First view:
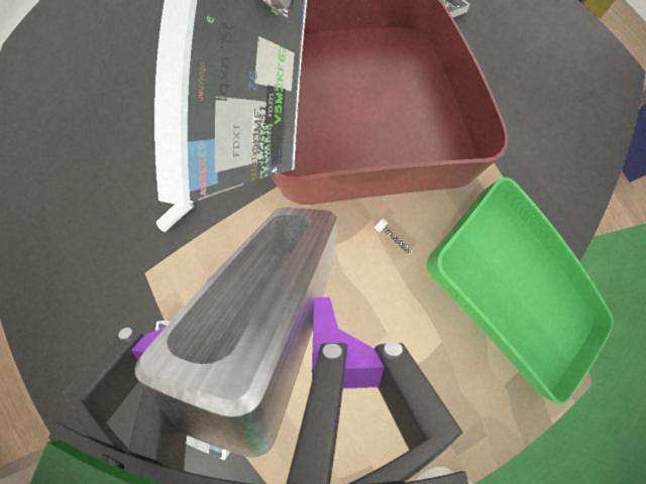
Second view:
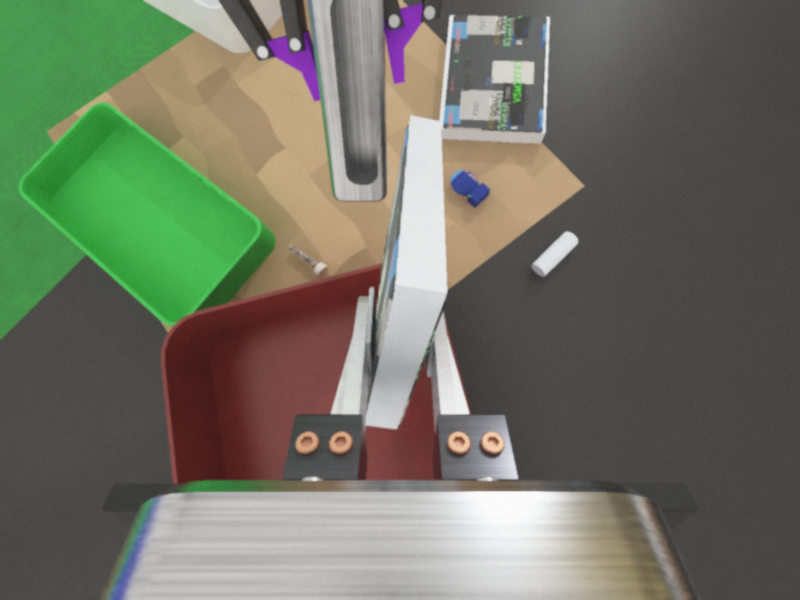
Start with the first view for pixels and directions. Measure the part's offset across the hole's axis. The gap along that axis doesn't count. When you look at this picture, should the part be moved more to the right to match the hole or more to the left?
right

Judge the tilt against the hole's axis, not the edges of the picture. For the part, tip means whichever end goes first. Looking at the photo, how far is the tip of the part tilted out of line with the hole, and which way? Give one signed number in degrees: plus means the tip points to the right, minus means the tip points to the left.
-4.1°

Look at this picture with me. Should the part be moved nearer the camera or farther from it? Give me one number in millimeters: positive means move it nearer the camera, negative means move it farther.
+45.9 mm

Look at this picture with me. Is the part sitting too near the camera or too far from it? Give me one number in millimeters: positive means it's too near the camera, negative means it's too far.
-45.9 mm
